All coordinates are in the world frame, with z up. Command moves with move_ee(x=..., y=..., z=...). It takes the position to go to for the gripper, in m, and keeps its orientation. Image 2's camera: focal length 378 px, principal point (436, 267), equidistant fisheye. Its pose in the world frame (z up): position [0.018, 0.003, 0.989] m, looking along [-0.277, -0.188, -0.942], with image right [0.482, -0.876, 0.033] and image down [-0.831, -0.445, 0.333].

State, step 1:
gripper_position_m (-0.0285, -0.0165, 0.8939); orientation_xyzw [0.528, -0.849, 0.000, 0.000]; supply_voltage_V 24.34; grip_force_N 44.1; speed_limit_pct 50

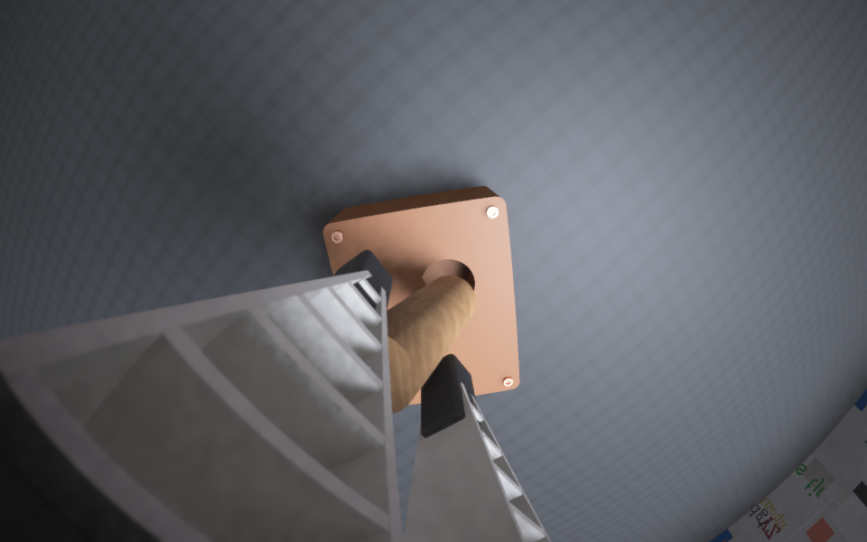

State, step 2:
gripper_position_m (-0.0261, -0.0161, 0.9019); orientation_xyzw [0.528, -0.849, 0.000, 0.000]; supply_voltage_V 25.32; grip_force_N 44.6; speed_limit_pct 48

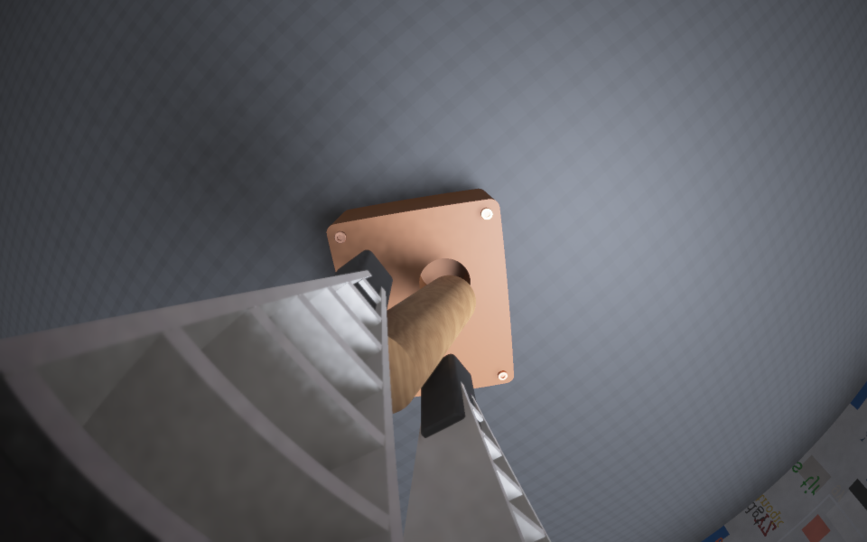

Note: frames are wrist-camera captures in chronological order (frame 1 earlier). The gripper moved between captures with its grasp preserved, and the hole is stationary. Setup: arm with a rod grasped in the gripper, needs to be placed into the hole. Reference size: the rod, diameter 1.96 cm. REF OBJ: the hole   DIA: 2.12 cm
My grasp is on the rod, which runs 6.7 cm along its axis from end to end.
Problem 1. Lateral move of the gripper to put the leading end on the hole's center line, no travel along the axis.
move_ee(x=-0.0257, y=-0.0147, z=0.9019)
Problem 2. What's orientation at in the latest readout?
[0.528, -0.849, 0.000, 0.000]
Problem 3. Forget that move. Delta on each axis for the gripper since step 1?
(0.0024, 0.0004, 0.0080)
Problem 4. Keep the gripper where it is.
move_ee(x=-0.0261, y=-0.0161, z=0.9019)
